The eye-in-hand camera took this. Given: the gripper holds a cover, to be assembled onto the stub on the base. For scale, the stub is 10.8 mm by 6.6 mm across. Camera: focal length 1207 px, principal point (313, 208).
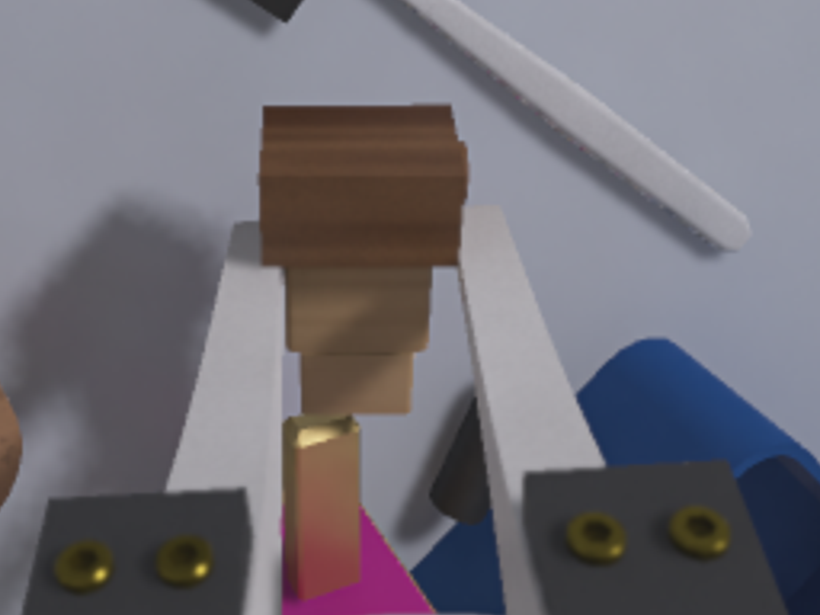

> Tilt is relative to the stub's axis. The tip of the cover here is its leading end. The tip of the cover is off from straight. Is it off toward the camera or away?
away
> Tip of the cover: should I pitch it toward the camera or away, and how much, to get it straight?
Toward, 4°
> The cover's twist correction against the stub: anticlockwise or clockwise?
The twist correction is anticlockwise.
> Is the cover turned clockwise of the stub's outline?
Yes.
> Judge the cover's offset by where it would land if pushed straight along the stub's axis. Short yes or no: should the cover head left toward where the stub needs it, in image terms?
Yes
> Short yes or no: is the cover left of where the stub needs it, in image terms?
No
